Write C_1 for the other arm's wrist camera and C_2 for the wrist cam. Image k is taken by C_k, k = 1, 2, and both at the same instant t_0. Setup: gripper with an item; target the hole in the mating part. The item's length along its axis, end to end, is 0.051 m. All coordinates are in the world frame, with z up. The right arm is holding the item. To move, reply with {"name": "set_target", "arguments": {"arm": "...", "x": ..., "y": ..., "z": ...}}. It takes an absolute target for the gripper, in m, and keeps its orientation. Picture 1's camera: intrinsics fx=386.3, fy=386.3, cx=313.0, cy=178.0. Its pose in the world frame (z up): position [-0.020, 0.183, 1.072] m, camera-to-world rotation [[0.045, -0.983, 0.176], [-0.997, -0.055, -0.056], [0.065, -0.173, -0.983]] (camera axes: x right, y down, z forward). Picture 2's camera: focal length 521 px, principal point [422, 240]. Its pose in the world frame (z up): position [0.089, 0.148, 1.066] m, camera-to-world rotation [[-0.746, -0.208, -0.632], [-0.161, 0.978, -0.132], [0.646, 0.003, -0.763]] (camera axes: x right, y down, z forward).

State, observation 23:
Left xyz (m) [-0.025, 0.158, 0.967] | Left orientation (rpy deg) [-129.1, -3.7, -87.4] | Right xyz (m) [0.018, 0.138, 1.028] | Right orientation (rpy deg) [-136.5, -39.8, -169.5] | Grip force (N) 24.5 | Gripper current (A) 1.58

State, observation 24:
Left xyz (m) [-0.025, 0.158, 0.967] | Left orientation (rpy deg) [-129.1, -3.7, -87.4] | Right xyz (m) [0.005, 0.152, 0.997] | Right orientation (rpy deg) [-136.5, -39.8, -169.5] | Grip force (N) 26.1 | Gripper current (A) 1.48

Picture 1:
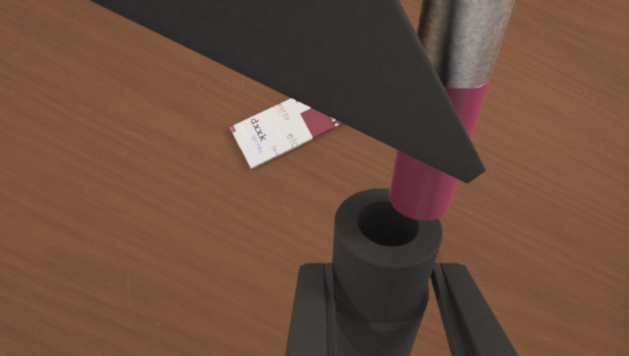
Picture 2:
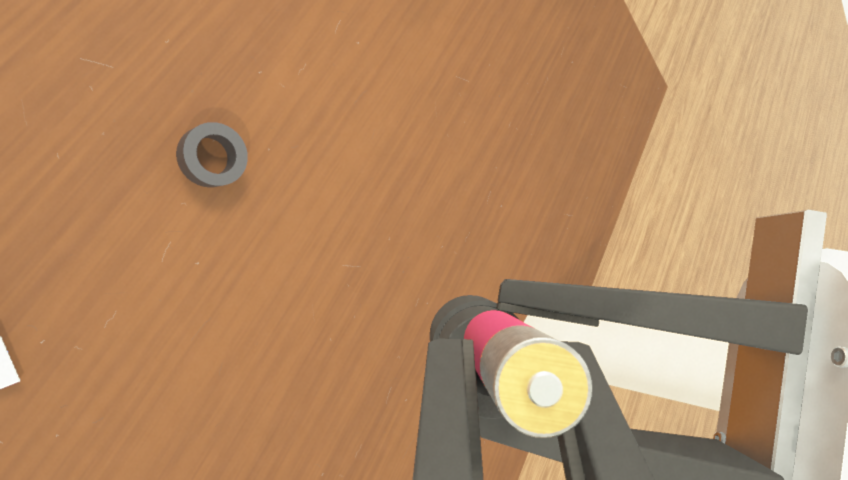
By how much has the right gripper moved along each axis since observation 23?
[-0.013, 0.014, -0.031]
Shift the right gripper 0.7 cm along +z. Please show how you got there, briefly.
Now at [0.005, 0.152, 0.997]
Move by [0.000, 0.000, 0.007]
x: 0.005 + 0.000 = 0.005
y: 0.152 + 0.000 = 0.152
z: 0.997 + 0.007 = 1.004
Answer: {"name": "set_target", "arguments": {"arm": "right", "x": 0.005, "y": 0.152, "z": 1.004}}
